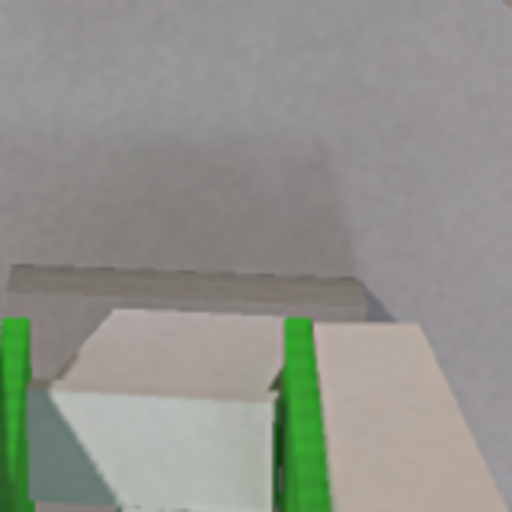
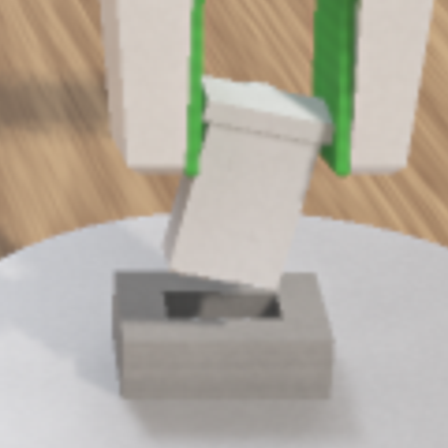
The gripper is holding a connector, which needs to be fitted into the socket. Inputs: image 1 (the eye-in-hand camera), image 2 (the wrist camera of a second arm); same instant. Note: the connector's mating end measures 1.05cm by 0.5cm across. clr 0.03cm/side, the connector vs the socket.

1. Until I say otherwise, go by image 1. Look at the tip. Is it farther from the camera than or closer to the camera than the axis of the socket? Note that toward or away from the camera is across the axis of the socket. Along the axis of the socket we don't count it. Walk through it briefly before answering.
Image 1: tip at (213, 357), socket at (181, 425)
Image 2: tip at (218, 269), socket at (222, 305)
Let g be the gap along the axis, d the offset away from image 1's camera, and s the offset to the right in image 1
s ≈ 1.9 mm
In image 1 it looks -3.5 mm out along the axis: 0.3 g + 0.95 d - 0.02 s = -3.5
In image 2 it looks 3.3 mm out along the axis: 0.89 g + 0.45 d - 0.1 s = 3.3
Solving: g = 6.9 mm, d = -5.8 mm
Answer: Closer
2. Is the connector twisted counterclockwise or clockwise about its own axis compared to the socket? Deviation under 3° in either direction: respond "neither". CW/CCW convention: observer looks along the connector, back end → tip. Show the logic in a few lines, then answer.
Across its tip, its midline runs from (116, 352) to (310, 363)
Matched to the socket, that would run from (116, 348) to (310, 367)
So it's rolled about 2° counterclockwise
Answer: neither
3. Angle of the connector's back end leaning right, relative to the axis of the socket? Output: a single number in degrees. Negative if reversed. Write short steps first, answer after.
Tip at (213, 357)
10 mm back along its center line: (177, 408)
If it were straight, that would be at (217, 413)
The difference has a component of 39.3 px left
At about 20.06 px/mm, that's 39.3 / 20.06 = 2.0 mm
Its back end leans asin(2.0 / 10) = 12° that way, so its tip points right
Answer: -12
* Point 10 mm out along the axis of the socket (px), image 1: (183, 482)
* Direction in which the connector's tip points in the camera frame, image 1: [0.20, -0.28, 0.94]
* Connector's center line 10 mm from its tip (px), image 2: (246, 175)
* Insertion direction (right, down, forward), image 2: [-0.10, 0.86, 0.50]
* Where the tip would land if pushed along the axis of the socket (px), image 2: (214, 334)
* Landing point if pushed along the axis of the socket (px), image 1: (210, 323)
